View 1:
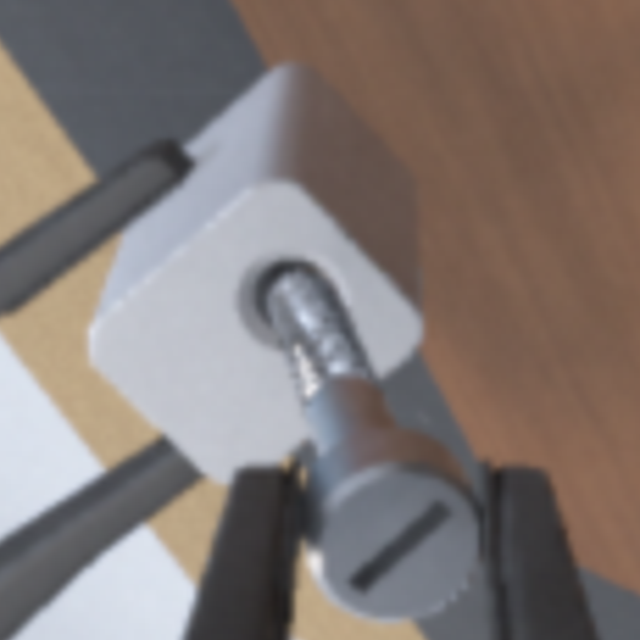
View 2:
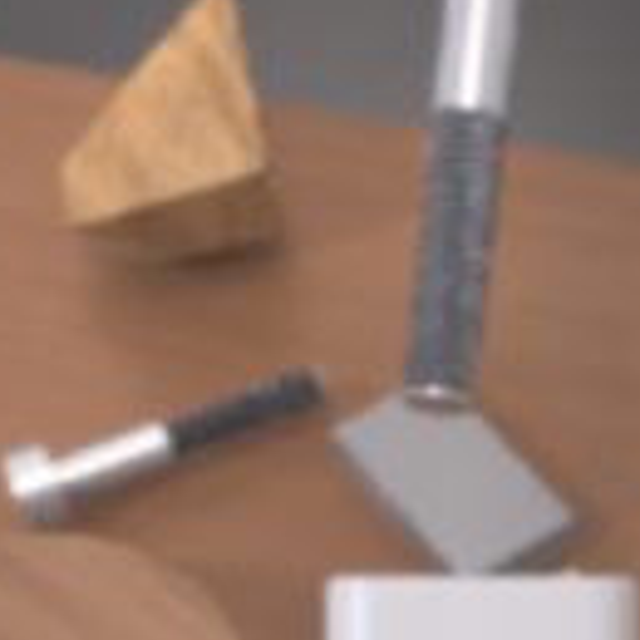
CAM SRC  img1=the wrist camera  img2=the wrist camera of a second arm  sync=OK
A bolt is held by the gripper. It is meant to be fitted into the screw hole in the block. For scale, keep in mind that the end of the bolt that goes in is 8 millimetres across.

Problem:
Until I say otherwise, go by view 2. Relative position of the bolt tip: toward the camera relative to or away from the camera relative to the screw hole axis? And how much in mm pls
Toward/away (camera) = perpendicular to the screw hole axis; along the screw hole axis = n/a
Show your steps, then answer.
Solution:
View 2: leading end at [437, 405], screw hole at [477, 591]
View 1: leading end at [304, 302], screw hole at [292, 301]
Let g be the gap along the axis, d the offset away from view 2's camera, and s the offset to the right in view 2
s ≈ -4.0 mm
In view 2 it looks 18.6 mm out along the axis: 1.0 g - 0.05 d = 18.6
In view 1 it looks -0.1 mm out along the axis: 0.37 g - 0.71 d + 0.6 s = -0.1
Solving: g = 18.9 mm, d = 6.6 mm
Answer: Away, 6.6 mm
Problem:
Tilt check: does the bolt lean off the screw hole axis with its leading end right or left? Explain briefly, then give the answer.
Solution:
Leading end at [437, 405]
30 mm back along its center line: [471, 114]
If it were straight, that would be at [436, 96]
The difference has a component of 34.6 px right
At about 9.94 px/mm, that's 34.6 / 9.94 = 3.5 mm
Its back end leans asin(3.5 / 30) = 7° that way, so its leading end points left
Answer: Left
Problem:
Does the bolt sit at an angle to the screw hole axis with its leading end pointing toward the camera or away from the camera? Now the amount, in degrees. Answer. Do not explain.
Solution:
Toward, 8°
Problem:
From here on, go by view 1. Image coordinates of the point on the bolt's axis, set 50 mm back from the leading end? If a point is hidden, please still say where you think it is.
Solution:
[385, 511]
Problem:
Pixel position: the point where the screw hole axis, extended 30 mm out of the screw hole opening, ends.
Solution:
[280, 408]
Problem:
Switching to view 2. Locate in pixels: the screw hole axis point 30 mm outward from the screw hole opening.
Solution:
[477, 278]
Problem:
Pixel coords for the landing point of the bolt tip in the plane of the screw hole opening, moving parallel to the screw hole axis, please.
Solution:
[438, 594]
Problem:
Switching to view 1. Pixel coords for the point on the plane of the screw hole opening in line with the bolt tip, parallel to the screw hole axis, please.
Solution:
[310, 241]
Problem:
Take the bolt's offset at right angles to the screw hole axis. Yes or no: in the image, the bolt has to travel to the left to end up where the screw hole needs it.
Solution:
Yes
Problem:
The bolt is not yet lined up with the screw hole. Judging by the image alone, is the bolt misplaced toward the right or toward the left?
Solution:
Toward the right
